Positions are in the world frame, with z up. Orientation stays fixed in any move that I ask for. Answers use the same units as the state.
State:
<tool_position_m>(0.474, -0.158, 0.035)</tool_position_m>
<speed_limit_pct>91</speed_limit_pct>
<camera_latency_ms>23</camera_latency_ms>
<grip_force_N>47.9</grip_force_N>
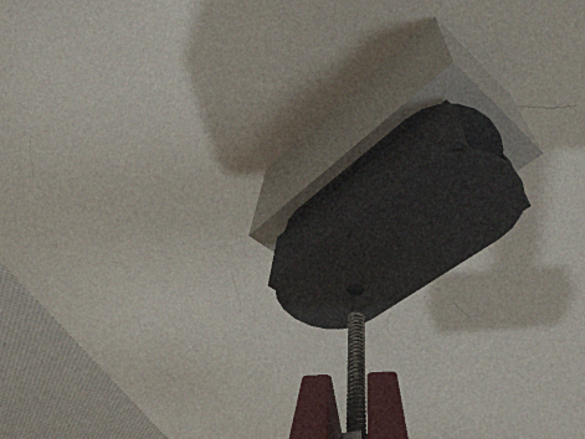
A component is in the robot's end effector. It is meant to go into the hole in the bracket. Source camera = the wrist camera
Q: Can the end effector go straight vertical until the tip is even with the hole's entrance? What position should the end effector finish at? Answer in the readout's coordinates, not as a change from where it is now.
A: (0.474, -0.158, 0.027)
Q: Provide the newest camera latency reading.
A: 23 ms
